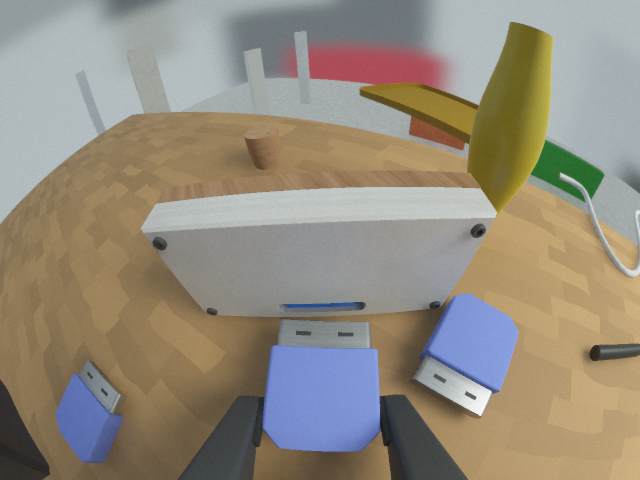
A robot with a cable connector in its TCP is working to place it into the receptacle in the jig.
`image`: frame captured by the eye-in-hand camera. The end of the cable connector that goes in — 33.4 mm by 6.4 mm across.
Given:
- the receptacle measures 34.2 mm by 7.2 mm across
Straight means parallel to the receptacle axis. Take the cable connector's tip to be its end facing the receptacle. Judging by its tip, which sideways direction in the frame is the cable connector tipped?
Right
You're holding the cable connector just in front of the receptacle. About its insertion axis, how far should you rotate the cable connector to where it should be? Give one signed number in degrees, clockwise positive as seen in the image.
-3°
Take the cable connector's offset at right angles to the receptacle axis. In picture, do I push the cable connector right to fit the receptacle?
No
